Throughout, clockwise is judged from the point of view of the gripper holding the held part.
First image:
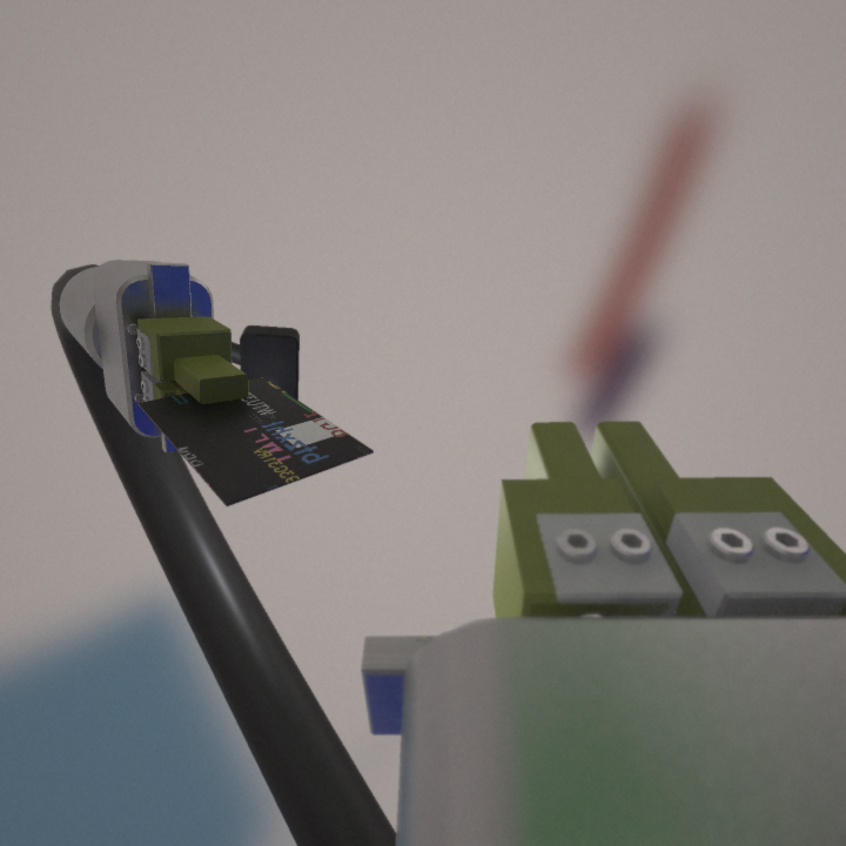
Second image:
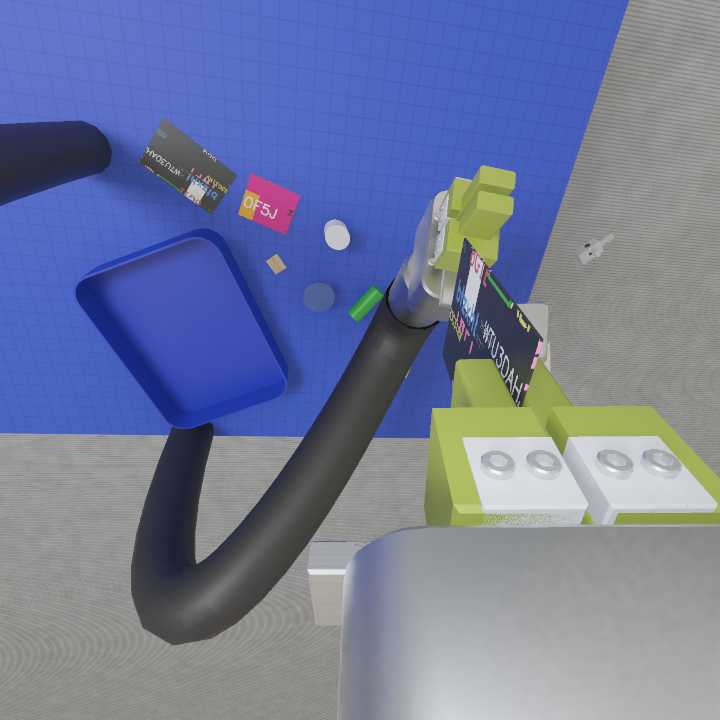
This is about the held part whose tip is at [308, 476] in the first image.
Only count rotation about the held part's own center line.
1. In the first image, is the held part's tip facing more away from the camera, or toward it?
Toward
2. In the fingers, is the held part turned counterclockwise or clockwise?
Clockwise
